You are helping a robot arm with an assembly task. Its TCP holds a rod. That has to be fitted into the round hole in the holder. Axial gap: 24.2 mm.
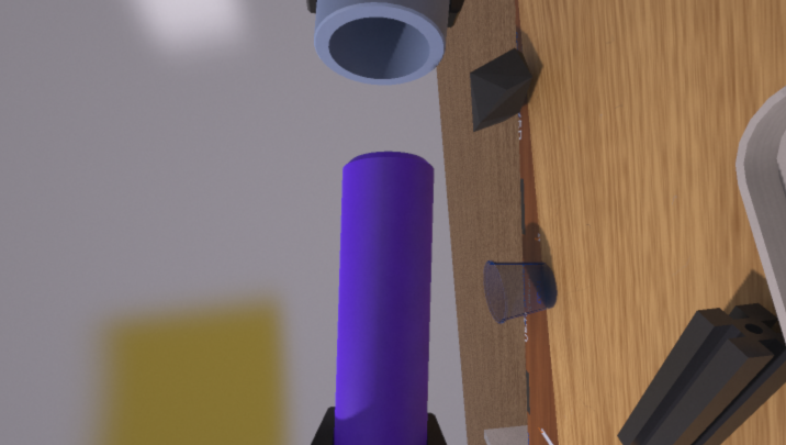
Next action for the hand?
Tilt the rod's back end 3 deg left, pivoting on its tip. Move the rod 4.8 mm left and 8.8 mm closer to the camera. Then guide it straight in.
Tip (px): [388, 163]
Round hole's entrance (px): [378, 52]
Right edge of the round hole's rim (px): [429, 55]
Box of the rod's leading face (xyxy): [350, 151, 426, 173]
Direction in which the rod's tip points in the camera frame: [0.03, -1.00, 0.01]
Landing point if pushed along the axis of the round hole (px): [395, 73]
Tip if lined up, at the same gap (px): [370, 151]
